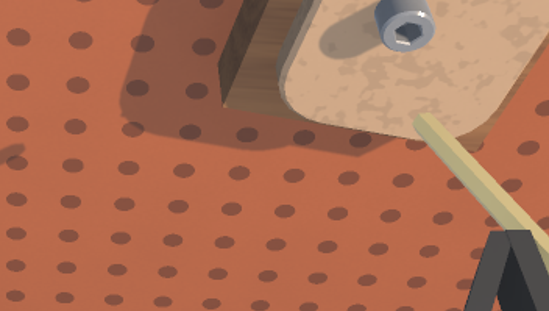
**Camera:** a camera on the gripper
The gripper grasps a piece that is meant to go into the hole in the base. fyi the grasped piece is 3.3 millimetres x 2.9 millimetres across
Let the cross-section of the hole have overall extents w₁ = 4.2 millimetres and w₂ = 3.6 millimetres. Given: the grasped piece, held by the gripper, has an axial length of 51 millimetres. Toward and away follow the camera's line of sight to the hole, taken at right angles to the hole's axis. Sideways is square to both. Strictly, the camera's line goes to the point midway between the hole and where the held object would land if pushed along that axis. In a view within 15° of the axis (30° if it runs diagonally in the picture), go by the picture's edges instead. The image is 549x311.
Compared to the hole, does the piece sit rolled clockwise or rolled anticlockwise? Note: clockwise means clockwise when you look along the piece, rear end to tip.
anticlockwise
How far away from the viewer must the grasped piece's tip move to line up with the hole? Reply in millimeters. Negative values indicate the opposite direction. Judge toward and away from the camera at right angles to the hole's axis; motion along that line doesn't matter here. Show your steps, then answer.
Tip at (422, 121), hole at (408, 33)
Gap along the axis ≈ 15.9 mm
Pushed straight in, it lands at (397, 42)
Its miss has a component of 5.7 px away from the viewer
Scale that way ≈ 4.96 px/mm
Offset = 5.7 / 4.96 = 1.1 mm
=> -1.1
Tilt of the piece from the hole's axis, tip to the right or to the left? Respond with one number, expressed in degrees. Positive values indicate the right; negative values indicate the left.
-16
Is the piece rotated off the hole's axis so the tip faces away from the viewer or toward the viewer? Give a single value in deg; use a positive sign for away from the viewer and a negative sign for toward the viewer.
13
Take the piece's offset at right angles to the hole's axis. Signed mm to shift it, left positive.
-1.9 mm
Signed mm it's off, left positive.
1.9 mm
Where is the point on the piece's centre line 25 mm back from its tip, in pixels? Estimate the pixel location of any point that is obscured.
(520, 227)
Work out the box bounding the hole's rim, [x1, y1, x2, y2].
[395, 23, 421, 43]
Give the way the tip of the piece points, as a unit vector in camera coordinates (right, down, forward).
[-0.16, -0.34, 0.93]
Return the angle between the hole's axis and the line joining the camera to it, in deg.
44°
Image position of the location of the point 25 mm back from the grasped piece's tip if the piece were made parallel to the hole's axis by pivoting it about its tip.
(473, 279)
